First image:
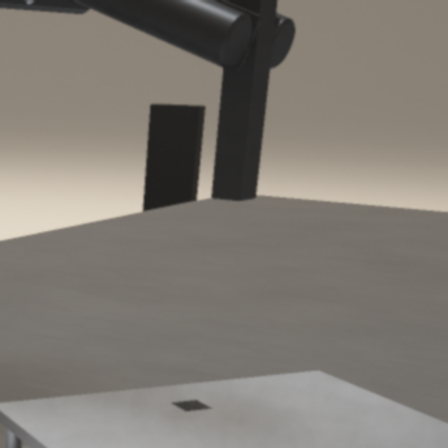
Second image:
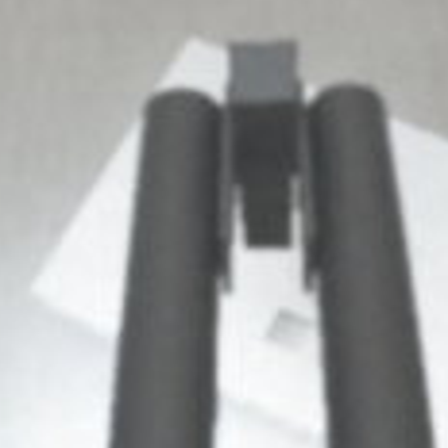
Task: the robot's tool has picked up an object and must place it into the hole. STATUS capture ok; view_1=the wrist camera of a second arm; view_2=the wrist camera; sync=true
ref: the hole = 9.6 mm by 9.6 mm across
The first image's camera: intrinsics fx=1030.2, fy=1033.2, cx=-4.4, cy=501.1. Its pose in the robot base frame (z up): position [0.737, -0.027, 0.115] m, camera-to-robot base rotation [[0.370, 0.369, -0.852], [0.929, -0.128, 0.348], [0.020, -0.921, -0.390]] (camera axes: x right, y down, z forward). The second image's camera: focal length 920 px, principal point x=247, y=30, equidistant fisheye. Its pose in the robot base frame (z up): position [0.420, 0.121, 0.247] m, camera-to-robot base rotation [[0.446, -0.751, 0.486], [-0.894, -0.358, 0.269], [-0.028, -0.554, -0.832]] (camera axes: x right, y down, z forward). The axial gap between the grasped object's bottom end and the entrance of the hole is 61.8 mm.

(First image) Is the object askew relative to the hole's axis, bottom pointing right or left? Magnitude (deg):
0 degrees
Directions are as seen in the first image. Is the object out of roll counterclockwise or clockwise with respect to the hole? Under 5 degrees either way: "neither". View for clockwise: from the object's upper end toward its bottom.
counterclockwise
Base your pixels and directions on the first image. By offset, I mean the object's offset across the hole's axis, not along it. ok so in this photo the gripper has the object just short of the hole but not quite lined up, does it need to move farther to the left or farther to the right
farther to the left
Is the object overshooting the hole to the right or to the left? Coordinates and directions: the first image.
right
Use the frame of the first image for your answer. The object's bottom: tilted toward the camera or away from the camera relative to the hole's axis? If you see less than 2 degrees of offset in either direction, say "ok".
ok
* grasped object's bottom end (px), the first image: x=233, y=199
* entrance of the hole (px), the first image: x=191, y=405
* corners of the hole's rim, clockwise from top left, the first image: x=169, y=402, x=196, y=399, x=212, y=408, x=186, y=411
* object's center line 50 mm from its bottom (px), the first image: x=253, y=5
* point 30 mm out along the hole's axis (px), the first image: x=200, y=309
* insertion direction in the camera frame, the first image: [-0.02, 0.92, 0.39]
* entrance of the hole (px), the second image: x=288, y=331
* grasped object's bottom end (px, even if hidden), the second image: x=267, y=228
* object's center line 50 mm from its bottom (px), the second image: x=264, y=105
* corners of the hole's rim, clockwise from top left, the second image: x=279, y=307, x=313, y=322, x=297, y=355, x=262, y=339
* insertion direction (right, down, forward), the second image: [0.03, 0.55, 0.83]
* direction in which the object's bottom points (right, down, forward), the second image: [0.03, 0.55, 0.83]
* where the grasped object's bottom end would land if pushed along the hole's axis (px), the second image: x=269, y=315
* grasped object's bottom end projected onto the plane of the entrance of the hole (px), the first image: x=211, y=405
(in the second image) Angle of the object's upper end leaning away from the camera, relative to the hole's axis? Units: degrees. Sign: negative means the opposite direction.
0
